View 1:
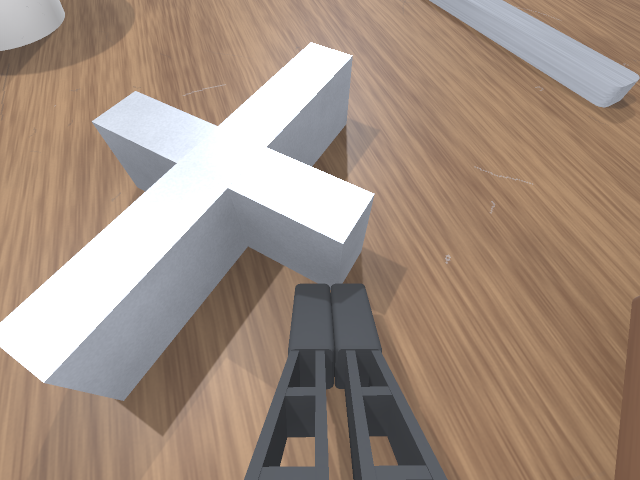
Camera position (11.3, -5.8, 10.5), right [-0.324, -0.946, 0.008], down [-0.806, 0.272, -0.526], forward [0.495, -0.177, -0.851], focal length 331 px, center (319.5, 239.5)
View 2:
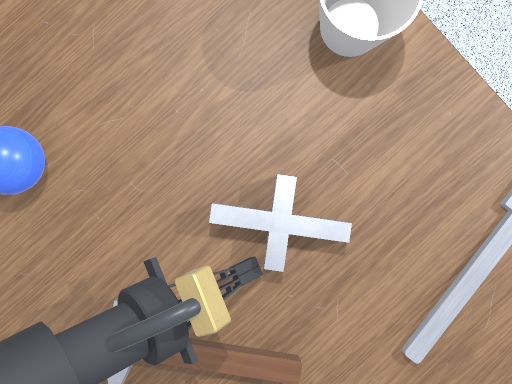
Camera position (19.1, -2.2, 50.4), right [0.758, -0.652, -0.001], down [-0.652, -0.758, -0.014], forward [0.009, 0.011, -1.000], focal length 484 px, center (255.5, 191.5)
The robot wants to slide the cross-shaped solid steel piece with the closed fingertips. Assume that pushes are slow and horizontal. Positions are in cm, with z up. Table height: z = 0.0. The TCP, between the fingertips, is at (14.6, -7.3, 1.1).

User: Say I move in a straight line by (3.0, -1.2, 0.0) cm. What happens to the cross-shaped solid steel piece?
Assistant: It slides, and turns counterclockwise by about 20° (seen from above).

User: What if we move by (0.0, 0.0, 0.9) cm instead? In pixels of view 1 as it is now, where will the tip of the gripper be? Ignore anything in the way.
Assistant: (331, 288)
